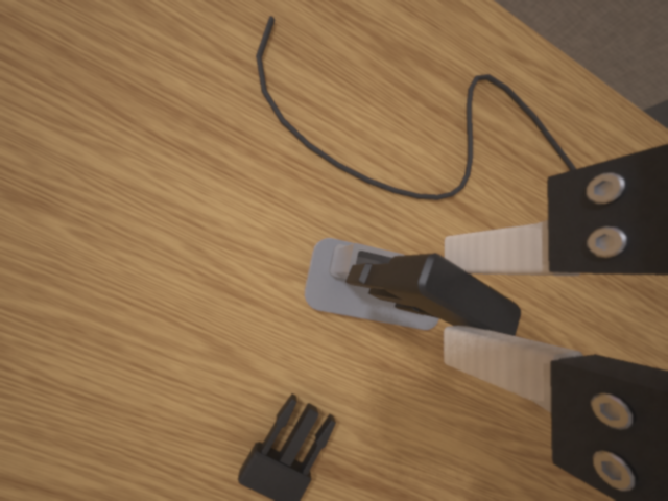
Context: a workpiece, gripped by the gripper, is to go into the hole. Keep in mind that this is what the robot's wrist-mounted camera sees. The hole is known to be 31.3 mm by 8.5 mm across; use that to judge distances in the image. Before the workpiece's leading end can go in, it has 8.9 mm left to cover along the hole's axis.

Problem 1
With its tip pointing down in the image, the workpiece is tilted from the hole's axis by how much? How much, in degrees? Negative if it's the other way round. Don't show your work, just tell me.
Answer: 1

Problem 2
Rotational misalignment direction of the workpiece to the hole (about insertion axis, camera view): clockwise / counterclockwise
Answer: clockwise

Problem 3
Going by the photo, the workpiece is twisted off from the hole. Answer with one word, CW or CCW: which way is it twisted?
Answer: CW

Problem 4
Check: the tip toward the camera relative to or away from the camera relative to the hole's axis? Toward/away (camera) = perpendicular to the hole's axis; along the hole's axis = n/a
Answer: Toward

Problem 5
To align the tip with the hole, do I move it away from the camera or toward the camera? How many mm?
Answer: 8.7 mm away

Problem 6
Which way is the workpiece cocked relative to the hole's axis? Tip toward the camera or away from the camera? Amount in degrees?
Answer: 11 deg toward

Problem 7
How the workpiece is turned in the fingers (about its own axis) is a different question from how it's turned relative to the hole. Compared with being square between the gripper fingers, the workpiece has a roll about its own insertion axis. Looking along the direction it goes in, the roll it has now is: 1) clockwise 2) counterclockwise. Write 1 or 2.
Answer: 1

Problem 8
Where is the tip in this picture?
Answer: (376, 287)

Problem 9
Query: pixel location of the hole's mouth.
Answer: (390, 266)

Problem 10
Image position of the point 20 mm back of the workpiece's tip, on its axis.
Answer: (409, 291)

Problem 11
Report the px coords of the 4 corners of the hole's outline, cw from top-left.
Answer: (358, 249), (424, 264), (420, 283), (354, 268)

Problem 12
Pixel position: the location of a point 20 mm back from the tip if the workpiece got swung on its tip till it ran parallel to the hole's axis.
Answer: (398, 292)

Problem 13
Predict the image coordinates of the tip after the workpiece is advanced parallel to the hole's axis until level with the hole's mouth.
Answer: (369, 286)
